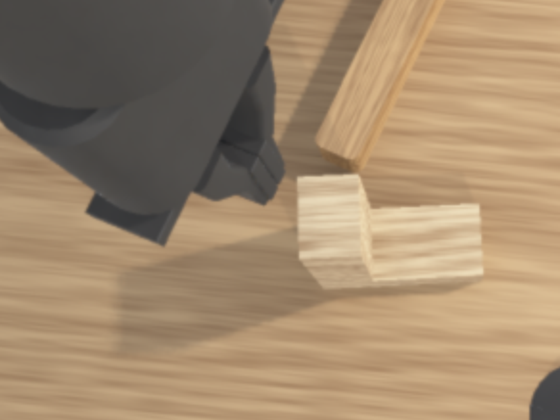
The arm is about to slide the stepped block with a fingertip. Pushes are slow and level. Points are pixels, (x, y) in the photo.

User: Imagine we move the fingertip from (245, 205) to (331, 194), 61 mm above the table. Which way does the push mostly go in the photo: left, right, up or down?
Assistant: right

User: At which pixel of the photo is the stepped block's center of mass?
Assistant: (367, 239)

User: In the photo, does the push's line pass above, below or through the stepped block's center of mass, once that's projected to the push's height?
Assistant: Above it

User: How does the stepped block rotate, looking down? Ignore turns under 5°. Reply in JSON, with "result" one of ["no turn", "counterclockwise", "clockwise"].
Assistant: {"result": "clockwise"}
